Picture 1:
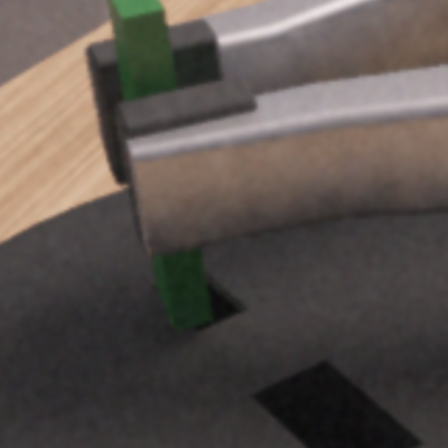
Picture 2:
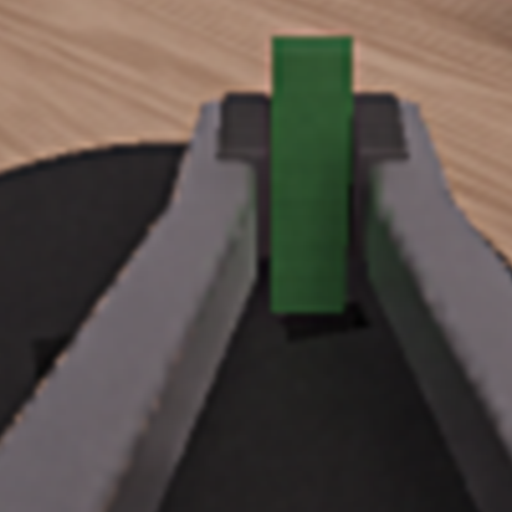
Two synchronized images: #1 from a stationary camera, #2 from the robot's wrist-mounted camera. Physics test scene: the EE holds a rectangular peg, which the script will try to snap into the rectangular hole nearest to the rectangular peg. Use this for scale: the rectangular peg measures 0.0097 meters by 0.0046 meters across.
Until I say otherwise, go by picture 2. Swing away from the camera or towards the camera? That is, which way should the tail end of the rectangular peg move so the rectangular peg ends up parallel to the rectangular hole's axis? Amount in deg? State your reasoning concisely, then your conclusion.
If it were straight, the rectangular peg would be seen about 50° from end-on
It's seen about 50° from end-on
Its tail end leans 50 - 50 = 0°
=> 0°
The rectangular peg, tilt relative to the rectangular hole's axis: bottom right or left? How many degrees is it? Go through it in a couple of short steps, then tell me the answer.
Bottom at (307, 301)
30 mm back along its center line: (311, 113)
If it were straight, that would be at (311, 113)
The difference has a component of 0.0 px right
At about 8.16 px/mm, that's 0.0 / 8.16 = 0.0 mm
Its tail end leans asin(0.0 / 30) = 0° that way
=> 0°
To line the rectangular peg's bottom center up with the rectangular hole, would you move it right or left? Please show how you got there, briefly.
Bottom at (307, 301), rectangular hole at (324, 317)
Gap along the axis ≈ 1.2 mm
Pushed straight in, it lands at (307, 308)
Its miss has a component of 17.0 px left
Scale that way ≈ 7.38 px/mm
Offset = 17.0 / 7.38 = 2.3 mm
=> right
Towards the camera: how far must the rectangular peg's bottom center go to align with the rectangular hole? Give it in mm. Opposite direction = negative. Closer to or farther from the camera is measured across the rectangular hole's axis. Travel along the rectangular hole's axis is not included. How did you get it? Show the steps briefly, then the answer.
Picture 2: bottom at (307, 301), rectangular hole at (324, 317)
Picture 1: bottom at (184, 303), rectangular hole at (198, 297)
Let g be the gap along the axis, d the offset away from picture 2's camera, and s the offset to the right in picture 2
s ≈ -2.3 mm
In picture 2 it looks 2.2 mm out along the axis: 0.76 g + 0.65 d + 0.01 s = 2.2
In picture 1 it looks -1.7 mm across the axis (right is positive): -0.99 d - 0.12 s = -1.7
Solving: g = 1.2 mm, d = 2.0 mm
=> 2.0
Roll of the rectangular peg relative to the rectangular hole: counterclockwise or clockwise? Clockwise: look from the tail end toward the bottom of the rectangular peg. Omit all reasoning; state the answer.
clockwise
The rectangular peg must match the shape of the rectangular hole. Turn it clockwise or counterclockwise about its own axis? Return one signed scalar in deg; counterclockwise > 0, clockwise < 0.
16
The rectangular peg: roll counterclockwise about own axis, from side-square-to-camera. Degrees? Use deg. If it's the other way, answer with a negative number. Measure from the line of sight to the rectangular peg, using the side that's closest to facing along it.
2
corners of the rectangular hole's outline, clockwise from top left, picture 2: (278, 311), (355, 297), (370, 323), (290, 339)
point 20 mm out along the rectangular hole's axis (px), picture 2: (327, 197)
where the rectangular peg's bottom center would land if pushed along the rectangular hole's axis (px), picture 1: (185, 311)
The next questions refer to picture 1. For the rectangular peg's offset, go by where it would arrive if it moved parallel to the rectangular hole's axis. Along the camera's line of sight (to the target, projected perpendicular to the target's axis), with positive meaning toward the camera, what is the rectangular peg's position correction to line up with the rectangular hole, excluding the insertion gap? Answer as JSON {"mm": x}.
{"mm": -2.5}
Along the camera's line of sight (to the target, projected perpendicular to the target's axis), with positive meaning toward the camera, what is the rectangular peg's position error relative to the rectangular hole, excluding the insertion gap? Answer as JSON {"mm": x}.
{"mm": 2.5}
